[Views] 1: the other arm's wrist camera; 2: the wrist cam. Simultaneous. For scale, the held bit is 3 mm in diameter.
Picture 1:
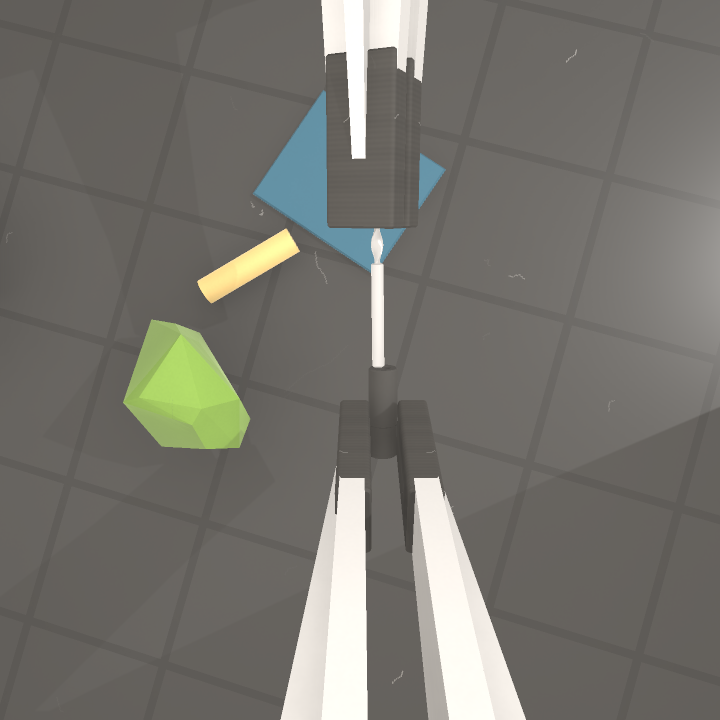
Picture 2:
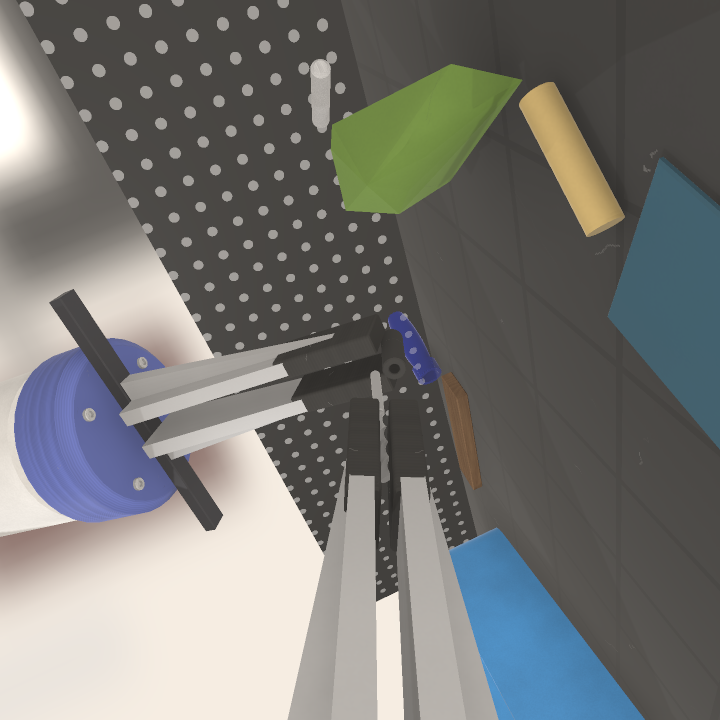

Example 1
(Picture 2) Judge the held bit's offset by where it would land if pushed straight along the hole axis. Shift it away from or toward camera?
Toward

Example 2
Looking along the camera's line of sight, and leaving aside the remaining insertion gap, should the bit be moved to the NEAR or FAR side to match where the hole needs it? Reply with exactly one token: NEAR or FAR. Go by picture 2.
NEAR

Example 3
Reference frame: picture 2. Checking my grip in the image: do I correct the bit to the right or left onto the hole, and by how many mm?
Right, 6 mm

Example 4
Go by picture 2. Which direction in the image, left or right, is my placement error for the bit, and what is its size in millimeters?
Left, 6 mm

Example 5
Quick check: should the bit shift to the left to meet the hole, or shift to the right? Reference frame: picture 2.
It should shift to the right.

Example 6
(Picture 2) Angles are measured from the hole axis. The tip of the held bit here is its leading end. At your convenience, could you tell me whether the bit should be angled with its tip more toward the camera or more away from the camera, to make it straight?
Toward

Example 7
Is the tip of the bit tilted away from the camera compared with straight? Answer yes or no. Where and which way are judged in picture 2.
yes

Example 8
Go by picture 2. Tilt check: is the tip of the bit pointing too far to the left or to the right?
left

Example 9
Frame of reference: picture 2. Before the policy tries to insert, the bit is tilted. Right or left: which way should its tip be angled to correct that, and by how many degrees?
Right, 1.9 degrees

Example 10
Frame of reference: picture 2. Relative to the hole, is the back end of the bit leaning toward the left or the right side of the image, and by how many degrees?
Toward the right side, 1.9 degrees
